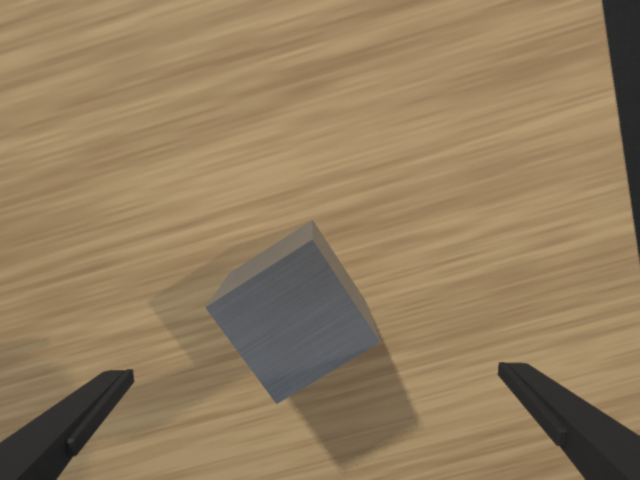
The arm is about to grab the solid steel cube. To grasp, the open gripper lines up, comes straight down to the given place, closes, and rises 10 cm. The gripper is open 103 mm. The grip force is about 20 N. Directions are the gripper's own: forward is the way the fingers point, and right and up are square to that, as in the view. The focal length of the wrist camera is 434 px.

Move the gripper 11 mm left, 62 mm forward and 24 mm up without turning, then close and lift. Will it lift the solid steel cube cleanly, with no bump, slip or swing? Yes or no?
No

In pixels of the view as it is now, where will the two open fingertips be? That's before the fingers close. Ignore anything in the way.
[161, 247] and [412, 243]
